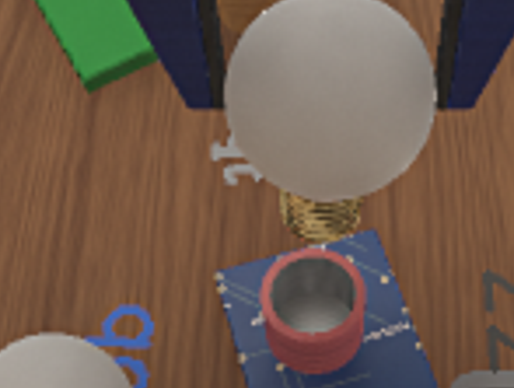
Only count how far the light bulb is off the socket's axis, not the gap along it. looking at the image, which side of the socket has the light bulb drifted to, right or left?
right
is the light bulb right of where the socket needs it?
yes
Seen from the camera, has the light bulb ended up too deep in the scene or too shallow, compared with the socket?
Too deep
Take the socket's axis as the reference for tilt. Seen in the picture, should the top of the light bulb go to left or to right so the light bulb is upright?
left
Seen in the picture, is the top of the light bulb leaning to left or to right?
right
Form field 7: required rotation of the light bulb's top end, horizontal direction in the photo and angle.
Left, 3.1°
